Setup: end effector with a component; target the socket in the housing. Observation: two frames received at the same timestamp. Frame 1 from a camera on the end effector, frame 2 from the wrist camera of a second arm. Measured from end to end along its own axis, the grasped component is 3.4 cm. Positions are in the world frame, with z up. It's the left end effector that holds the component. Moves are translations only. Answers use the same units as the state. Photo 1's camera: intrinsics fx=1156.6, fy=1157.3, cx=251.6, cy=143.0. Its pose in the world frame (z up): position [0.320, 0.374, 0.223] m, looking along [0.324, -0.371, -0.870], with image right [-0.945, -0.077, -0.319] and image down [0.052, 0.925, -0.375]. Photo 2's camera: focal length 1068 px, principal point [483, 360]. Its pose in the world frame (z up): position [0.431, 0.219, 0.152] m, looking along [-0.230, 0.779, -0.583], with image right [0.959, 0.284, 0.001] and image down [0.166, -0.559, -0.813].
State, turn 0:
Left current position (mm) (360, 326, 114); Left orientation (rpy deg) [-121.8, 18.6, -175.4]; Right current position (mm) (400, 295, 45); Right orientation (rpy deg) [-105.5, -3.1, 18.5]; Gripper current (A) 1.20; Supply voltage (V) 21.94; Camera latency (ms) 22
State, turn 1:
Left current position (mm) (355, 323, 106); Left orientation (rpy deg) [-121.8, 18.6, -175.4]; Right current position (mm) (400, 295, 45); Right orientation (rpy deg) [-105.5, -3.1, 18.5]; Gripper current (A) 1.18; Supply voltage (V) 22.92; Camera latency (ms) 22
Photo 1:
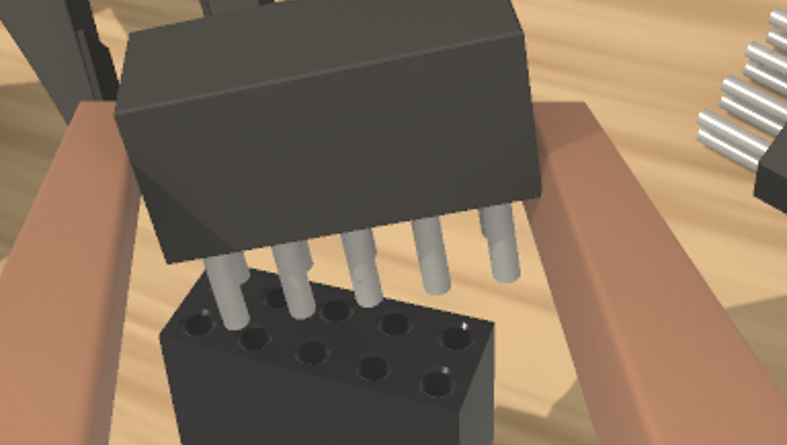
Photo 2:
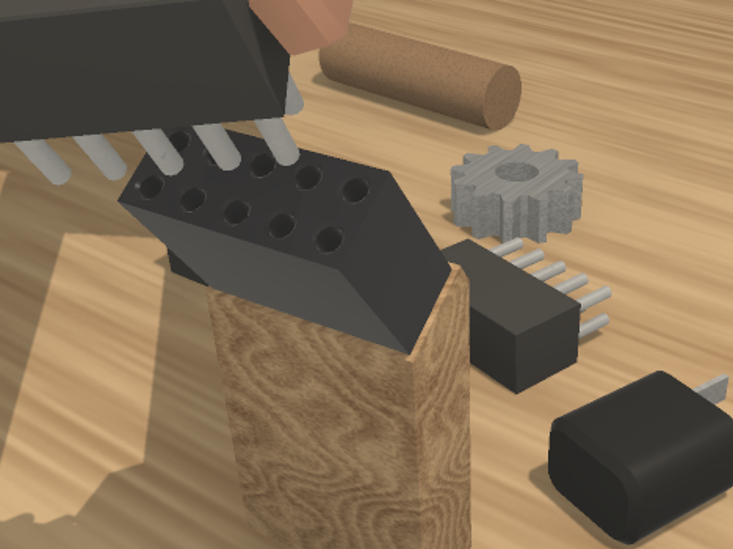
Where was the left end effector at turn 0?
(360, 326, 114)
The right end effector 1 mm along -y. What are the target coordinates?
(400, 294, 45)
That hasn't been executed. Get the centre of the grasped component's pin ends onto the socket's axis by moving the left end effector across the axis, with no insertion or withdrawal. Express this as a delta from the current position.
(6, -1, 0)
